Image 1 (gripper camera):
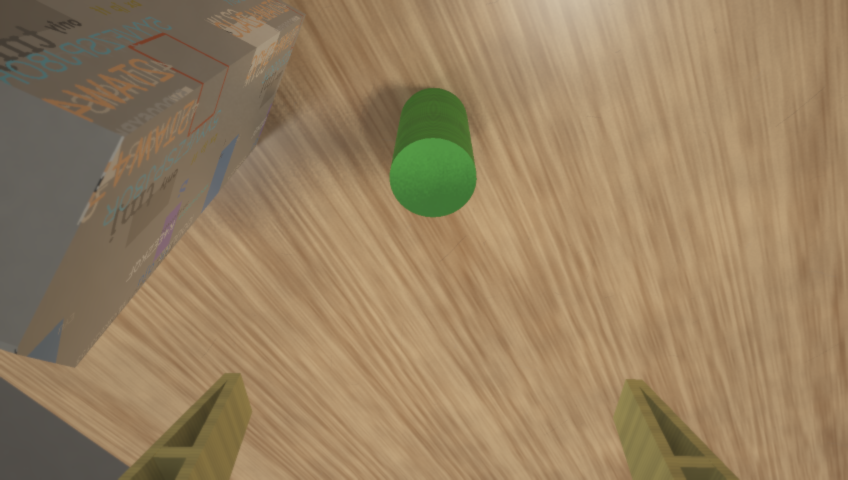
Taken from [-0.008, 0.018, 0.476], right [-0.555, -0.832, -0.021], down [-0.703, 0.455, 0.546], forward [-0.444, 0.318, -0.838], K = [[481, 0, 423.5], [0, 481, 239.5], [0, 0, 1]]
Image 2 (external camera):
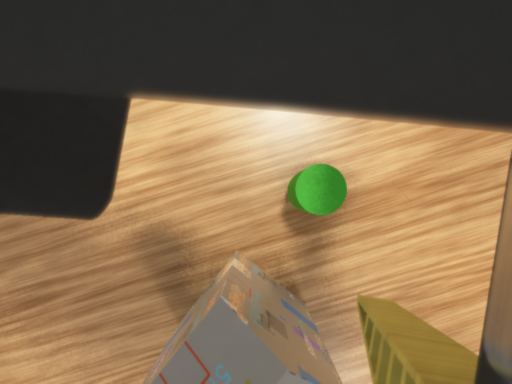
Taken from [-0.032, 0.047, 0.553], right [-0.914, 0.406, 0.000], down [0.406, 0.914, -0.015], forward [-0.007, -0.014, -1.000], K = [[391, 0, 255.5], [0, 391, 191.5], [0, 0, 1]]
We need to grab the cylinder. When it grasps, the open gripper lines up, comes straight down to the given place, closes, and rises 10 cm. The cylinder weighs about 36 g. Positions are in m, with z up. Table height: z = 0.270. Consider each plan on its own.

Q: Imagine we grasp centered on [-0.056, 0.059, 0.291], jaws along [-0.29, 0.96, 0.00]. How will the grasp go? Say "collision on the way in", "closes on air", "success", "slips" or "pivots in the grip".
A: success

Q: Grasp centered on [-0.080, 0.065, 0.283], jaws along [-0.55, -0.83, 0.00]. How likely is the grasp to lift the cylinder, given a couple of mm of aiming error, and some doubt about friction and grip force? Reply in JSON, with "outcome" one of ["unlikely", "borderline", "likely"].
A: {"outcome": "likely"}

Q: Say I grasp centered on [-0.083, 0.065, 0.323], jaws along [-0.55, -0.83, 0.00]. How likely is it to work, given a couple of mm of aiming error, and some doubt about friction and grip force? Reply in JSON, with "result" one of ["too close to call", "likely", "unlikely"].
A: {"result": "unlikely"}

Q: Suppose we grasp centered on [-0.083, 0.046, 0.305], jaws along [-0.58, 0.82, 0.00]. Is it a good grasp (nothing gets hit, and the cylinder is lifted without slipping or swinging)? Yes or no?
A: No

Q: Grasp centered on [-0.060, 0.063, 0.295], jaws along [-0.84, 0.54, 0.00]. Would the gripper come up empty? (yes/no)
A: no

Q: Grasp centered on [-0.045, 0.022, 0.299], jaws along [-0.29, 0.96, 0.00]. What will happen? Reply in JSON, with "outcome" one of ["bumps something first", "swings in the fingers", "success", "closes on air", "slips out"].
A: {"outcome": "bumps something first"}
